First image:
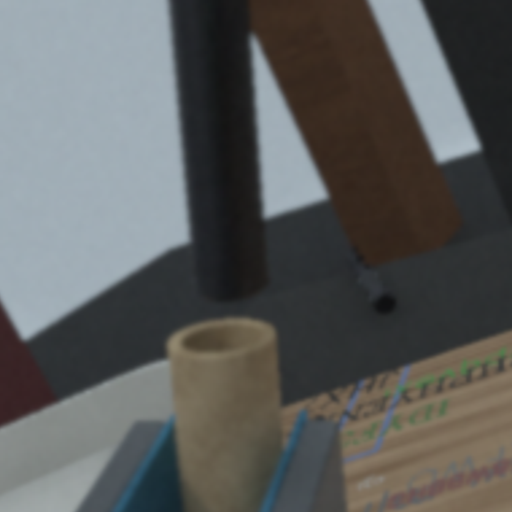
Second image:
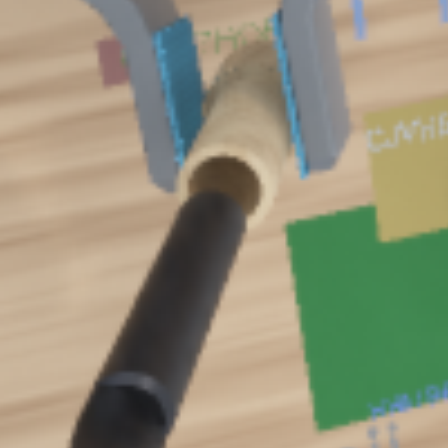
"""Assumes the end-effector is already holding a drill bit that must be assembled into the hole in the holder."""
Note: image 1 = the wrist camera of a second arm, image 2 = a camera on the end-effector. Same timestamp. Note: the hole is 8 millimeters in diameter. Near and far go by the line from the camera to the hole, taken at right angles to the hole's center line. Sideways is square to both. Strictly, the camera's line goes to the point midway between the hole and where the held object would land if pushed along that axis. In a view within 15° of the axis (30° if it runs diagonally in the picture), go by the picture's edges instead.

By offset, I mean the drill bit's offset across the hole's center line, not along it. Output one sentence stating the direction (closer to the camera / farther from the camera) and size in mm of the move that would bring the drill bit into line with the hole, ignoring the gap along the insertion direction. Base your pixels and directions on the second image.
Move it 2 mm closer to the camera.
